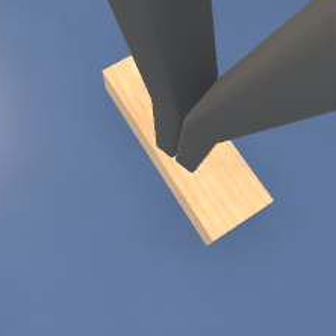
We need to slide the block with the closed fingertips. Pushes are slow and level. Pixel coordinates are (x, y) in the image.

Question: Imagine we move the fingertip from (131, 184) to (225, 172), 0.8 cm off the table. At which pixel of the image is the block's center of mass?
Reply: (181, 139)

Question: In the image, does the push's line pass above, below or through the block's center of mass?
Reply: Below it

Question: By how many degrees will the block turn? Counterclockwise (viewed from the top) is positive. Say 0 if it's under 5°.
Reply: 35
